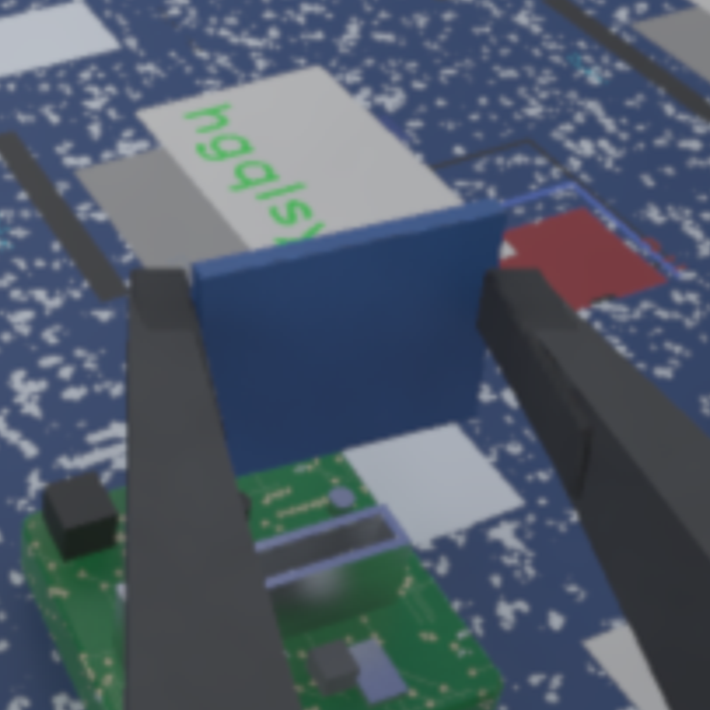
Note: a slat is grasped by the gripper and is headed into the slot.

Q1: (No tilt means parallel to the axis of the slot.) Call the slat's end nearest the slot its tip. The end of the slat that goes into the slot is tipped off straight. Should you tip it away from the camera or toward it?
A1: away
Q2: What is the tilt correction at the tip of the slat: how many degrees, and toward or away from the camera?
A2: 3° away from the camera
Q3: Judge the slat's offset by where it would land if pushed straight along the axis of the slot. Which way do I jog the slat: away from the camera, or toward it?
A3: away
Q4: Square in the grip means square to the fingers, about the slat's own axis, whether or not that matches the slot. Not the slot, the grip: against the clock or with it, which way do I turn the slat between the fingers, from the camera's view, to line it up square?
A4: with
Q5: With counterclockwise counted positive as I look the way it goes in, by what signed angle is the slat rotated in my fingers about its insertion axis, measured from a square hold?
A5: 15°
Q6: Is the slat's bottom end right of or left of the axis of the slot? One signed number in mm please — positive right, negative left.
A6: 6.1
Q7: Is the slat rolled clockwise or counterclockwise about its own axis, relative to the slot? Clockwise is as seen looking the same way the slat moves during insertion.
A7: Clockwise
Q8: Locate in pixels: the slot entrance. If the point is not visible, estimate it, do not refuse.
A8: [266, 563]
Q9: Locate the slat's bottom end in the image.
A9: [333, 445]
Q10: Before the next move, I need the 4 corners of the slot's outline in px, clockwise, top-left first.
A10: [131, 591], [381, 514], [397, 536], [144, 616]
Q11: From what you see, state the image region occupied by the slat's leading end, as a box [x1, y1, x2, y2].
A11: [187, 403, 475, 488]
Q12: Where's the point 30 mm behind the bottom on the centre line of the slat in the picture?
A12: [348, 270]
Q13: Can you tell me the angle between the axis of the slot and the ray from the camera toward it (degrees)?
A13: 39 degrees
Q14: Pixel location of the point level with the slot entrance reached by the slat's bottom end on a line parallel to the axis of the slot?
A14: [307, 578]
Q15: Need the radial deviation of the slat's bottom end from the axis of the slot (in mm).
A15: 6.2 mm
